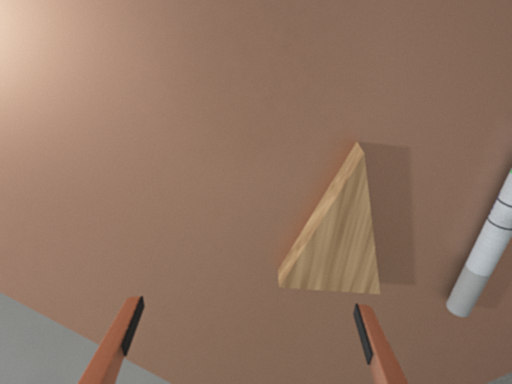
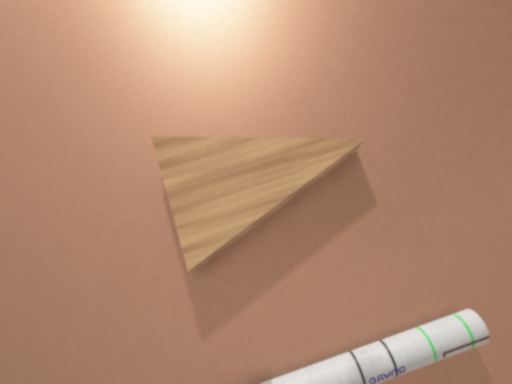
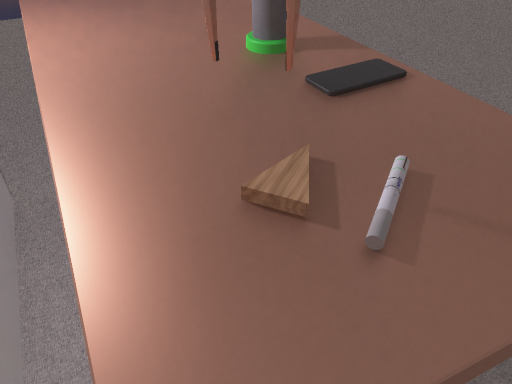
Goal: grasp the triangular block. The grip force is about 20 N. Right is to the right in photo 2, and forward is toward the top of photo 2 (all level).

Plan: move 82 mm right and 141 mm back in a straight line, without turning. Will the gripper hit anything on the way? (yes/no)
no
